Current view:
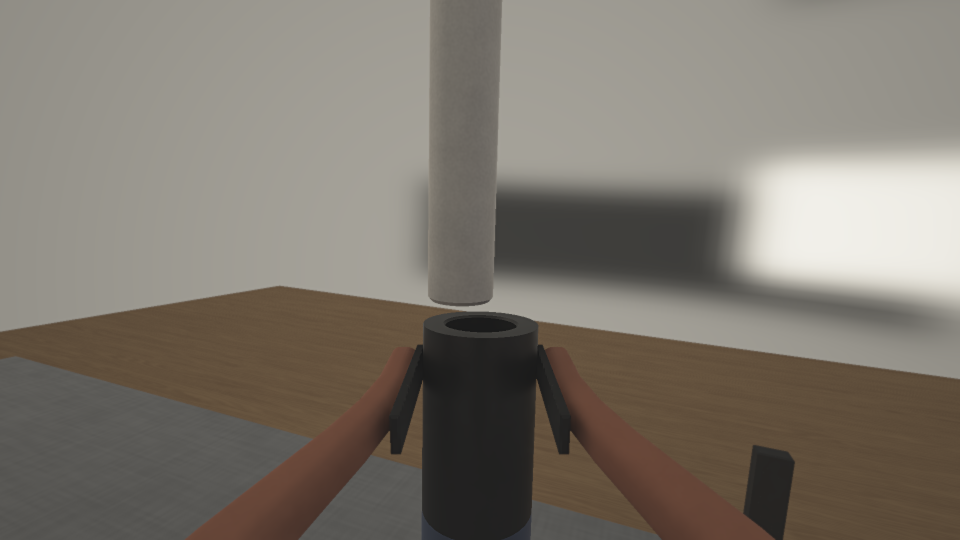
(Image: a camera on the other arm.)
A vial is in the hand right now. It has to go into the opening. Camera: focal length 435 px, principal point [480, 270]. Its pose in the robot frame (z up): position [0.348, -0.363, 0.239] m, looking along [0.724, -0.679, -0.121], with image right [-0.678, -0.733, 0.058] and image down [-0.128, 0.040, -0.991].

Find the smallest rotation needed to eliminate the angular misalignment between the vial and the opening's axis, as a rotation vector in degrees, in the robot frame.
[2, 2, 0]

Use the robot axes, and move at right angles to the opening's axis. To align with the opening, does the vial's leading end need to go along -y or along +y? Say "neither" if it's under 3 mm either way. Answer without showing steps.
-y

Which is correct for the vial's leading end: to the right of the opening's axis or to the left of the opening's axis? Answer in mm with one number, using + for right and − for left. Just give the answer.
-5.3

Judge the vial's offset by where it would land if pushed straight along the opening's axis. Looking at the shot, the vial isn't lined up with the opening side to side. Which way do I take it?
Right

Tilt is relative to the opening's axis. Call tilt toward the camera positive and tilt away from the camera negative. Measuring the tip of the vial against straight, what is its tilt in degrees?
-3°

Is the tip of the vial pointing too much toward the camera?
No

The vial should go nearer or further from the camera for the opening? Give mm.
Further, 3.7 mm.

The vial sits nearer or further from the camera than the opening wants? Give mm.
Nearer, 3.7 mm.

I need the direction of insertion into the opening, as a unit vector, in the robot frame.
[-0.03, -0.02, -1.00]

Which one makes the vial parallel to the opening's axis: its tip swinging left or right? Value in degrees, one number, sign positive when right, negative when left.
0
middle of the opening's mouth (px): [480, 322]
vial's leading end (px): [460, 299]
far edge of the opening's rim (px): [480, 315]
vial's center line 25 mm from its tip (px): [462, 197]
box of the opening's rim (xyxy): [445, 315, 516, 331]
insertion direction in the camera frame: [-0.02, 0.99, 0.11]
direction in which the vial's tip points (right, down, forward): [-0.03, 0.99, 0.16]

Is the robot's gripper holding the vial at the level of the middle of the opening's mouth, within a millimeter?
no
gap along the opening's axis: 6.8 mm
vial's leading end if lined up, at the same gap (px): [481, 297]
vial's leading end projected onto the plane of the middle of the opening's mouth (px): [459, 325]
